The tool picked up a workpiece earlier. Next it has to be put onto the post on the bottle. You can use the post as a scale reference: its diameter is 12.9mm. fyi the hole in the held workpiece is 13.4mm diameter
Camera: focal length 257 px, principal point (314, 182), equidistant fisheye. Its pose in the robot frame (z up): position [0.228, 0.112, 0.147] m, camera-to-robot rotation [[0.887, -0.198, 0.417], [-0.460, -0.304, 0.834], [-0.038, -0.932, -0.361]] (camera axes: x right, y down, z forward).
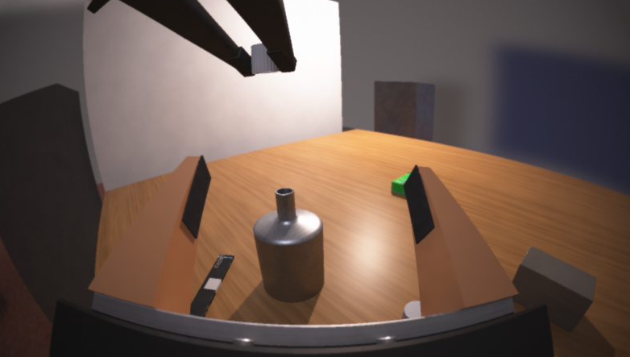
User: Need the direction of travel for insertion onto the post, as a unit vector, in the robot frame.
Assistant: [0.00, 0.00, -1.00]

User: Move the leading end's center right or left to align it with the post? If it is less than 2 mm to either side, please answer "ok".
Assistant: Right

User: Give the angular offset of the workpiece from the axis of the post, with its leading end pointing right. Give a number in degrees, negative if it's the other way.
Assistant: 0
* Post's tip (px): (284, 191)
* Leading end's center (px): (266, 72)
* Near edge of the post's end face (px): (285, 194)
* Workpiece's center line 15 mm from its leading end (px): (265, 48)
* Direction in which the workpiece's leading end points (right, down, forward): [0.04, 0.93, 0.36]
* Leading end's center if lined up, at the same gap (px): (276, 71)
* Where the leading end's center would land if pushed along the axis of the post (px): (276, 191)
